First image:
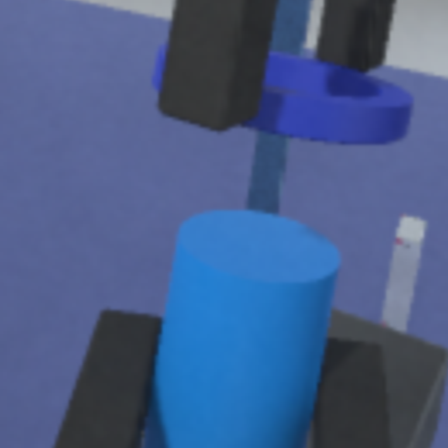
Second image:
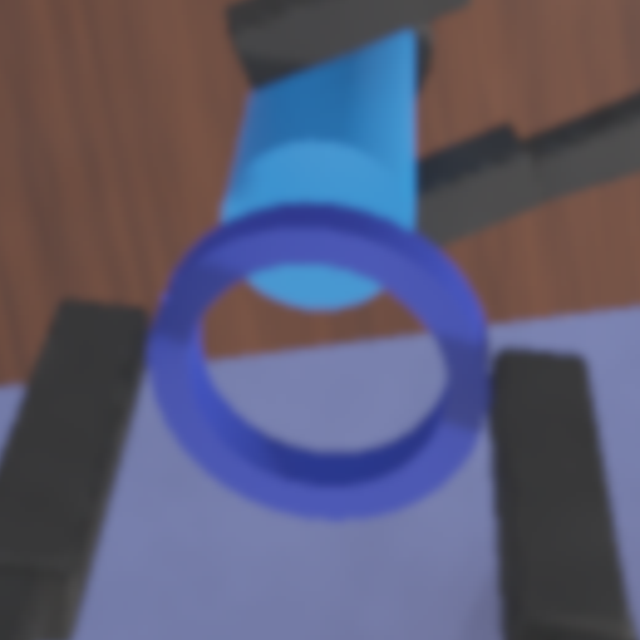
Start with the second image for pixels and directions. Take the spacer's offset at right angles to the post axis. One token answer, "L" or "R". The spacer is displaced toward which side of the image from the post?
R
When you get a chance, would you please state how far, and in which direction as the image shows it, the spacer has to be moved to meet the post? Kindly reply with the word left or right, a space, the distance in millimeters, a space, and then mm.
left 1.8 mm
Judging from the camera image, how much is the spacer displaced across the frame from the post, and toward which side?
1.8 mm toward the right
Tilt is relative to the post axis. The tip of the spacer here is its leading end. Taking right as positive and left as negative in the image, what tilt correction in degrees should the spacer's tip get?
-4°
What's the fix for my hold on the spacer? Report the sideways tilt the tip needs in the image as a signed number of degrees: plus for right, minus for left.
-4°
